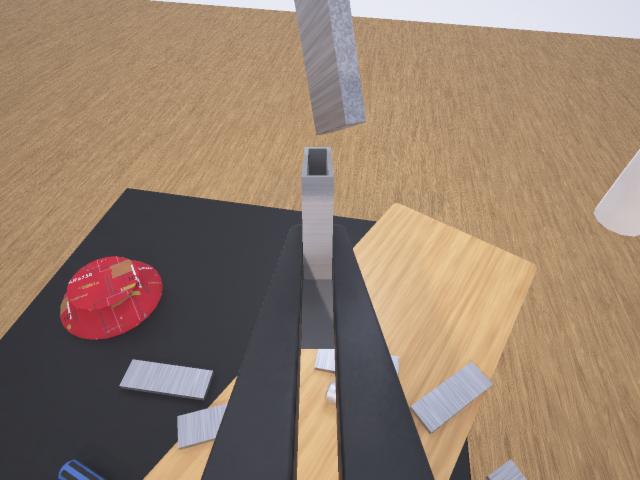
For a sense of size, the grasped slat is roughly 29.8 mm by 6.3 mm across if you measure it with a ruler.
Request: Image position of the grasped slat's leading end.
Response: (338, 129)
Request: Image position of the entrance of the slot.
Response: (317, 160)
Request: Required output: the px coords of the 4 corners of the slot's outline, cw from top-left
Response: (308, 148), (326, 148), (328, 175), (306, 175)
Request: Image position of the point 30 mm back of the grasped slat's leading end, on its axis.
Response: (323, 30)
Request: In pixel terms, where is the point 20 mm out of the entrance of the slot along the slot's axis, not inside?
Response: (317, 98)
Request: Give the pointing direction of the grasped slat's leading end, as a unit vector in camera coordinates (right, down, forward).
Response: [0.17, 0.96, 0.22]
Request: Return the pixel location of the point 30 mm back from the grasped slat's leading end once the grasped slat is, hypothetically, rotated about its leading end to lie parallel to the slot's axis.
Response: (341, 23)
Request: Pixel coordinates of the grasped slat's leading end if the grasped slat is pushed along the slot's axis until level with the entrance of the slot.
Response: (337, 160)
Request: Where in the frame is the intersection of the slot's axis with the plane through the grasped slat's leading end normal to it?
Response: (317, 129)
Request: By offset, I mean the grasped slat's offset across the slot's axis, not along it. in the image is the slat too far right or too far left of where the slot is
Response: too far right
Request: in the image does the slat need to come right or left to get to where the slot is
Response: left
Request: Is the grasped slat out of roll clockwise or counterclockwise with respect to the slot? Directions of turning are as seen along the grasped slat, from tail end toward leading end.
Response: counterclockwise
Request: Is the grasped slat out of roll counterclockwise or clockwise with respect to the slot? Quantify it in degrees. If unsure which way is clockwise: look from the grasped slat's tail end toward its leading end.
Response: counterclockwise, 19°
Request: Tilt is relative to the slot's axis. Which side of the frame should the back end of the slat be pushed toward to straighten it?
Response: Right
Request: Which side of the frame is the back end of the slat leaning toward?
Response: Left
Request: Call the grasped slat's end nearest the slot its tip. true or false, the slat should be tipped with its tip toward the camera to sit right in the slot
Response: false
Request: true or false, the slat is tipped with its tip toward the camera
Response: true
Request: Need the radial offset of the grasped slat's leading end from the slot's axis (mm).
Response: 6.9 mm
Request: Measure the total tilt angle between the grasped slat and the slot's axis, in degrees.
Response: 19°
